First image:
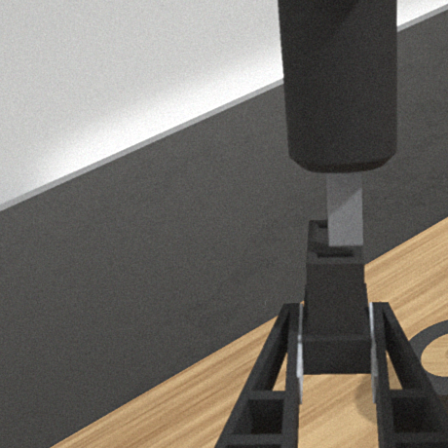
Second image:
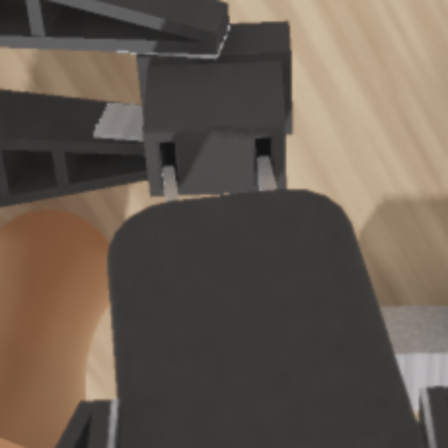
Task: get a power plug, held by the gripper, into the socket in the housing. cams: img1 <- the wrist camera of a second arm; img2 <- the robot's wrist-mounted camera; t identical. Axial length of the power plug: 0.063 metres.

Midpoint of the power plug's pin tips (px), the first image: (345, 234)
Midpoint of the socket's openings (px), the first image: (334, 238)
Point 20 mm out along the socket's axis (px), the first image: (333, 139)
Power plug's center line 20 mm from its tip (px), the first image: (341, 131)
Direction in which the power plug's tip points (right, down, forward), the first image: [0.05, 0.91, 0.42]
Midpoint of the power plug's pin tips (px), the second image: (216, 180)
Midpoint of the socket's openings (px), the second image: (216, 162)
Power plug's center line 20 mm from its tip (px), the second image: (234, 269)
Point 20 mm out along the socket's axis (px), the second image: (215, 255)
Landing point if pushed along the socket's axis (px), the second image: (216, 176)
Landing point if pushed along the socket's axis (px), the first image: (345, 238)
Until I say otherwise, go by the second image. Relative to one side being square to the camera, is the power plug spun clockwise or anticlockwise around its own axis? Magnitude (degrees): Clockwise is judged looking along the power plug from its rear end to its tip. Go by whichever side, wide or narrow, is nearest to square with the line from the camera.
6° clockwise
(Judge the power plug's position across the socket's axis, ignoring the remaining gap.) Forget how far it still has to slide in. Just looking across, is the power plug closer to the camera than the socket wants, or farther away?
farther away
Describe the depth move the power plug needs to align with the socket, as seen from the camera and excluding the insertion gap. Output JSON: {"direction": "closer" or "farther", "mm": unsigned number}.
{"direction": "closer", "mm": 2.1}
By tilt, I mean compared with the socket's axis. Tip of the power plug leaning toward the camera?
No
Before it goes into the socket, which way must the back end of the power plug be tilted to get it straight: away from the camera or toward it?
The back end must be tilted 2° away from the camera.
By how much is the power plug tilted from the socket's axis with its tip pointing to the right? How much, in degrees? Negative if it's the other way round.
-6
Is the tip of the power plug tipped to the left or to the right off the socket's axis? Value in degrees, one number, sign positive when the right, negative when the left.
-6
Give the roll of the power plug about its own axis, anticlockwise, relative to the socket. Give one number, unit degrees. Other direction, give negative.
0
